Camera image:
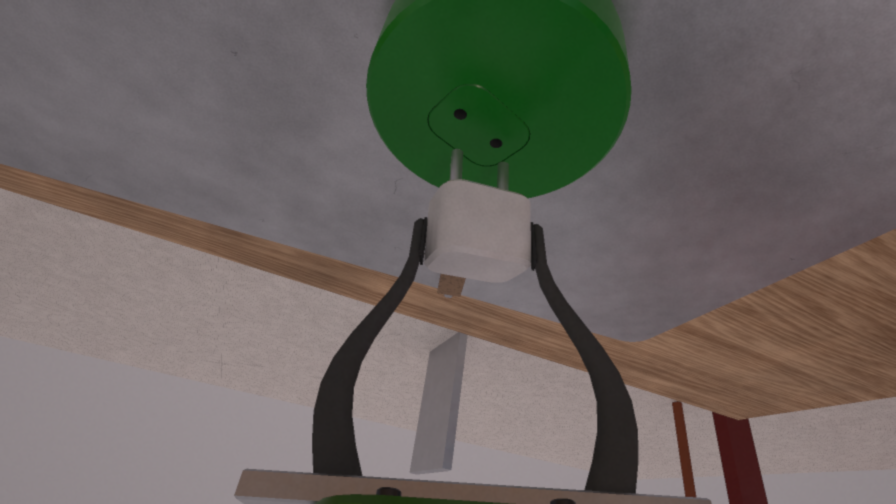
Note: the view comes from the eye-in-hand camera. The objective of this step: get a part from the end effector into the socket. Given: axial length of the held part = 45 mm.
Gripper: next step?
Swing the part's tail end 5° left and 11° closer to the camera, pivoting on its leading end. Roll it 19° clockwise, as seen from its tail end. Shift the part 2.3 mm left and 4.9 mm closer to the camera. Then push it straight in.

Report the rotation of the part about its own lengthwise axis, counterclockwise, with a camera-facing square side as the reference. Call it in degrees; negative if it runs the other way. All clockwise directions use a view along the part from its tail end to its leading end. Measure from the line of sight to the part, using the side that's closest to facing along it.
-23

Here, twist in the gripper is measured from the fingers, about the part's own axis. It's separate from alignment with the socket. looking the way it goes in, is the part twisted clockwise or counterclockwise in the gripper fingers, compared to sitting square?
clockwise

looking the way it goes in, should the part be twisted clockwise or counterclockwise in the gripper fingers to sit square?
counterclockwise

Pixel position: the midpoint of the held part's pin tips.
[480, 157]

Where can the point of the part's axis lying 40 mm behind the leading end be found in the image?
[477, 255]

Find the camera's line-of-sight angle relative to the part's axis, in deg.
55°

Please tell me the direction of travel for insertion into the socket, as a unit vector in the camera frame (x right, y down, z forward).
[0.13, -0.83, 0.54]

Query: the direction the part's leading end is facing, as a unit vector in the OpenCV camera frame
[0.06, -0.93, 0.37]

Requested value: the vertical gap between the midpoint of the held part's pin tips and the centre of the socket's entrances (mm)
9.9 mm

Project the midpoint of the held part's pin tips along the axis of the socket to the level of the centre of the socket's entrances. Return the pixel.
[483, 139]

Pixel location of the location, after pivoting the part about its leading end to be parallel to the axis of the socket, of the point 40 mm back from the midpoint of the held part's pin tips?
[469, 244]
